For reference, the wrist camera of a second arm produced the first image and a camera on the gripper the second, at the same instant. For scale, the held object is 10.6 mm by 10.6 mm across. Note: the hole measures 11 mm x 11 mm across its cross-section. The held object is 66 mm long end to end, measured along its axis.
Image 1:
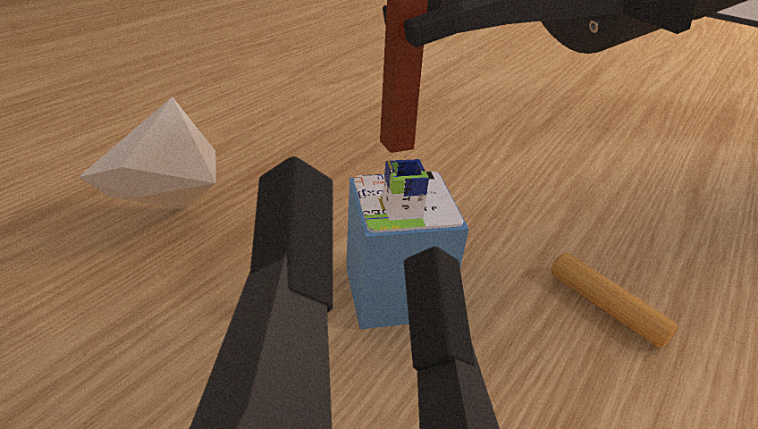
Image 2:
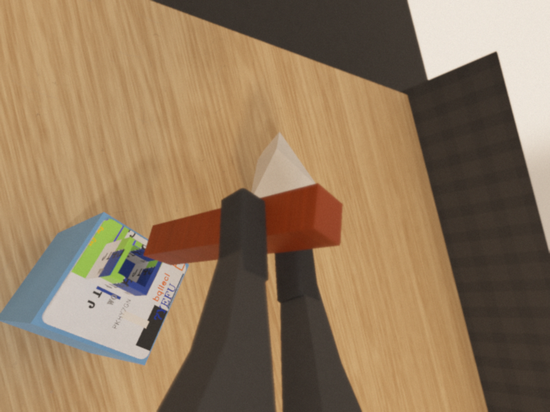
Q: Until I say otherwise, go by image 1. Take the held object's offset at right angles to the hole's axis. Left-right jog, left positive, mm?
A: -5 mm
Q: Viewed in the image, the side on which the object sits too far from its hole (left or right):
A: Left
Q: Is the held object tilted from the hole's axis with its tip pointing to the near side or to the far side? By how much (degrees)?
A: 3° to the near side
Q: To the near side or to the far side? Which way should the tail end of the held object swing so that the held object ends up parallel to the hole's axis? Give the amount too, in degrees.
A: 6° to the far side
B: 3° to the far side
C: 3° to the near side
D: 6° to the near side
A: C
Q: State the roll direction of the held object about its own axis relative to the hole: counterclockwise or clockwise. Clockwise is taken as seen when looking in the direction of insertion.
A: counterclockwise
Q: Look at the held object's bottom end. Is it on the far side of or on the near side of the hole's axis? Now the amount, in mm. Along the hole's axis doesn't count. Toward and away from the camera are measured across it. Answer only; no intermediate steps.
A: 3 mm to the near side
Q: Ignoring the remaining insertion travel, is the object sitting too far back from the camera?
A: No.
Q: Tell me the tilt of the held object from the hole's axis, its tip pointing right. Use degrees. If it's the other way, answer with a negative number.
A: 1
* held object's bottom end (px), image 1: [396, 146]
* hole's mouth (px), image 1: [407, 168]
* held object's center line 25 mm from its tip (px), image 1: [400, 86]
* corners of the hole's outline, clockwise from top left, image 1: [391, 162], [416, 161], [422, 175], [397, 176]
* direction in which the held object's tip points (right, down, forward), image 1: [-0.05, 0.83, 0.56]
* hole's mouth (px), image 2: [139, 265]
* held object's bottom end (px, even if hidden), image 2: [160, 245]
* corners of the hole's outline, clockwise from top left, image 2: [133, 244], [158, 259], [144, 287], [117, 272]
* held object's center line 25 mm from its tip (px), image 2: [209, 236]
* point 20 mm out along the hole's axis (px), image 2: [169, 260]
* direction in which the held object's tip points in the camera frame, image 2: [-0.77, 0.17, 0.61]
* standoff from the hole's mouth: 12 mm
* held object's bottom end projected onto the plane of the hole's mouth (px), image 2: [143, 249]
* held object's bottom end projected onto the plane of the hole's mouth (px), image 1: [394, 171]
